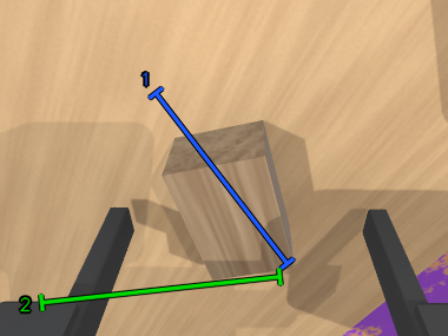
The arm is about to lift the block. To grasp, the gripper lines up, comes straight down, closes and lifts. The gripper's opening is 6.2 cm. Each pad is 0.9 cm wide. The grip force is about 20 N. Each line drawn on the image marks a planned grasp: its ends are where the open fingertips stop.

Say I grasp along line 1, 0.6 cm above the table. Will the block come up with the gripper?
Yes.
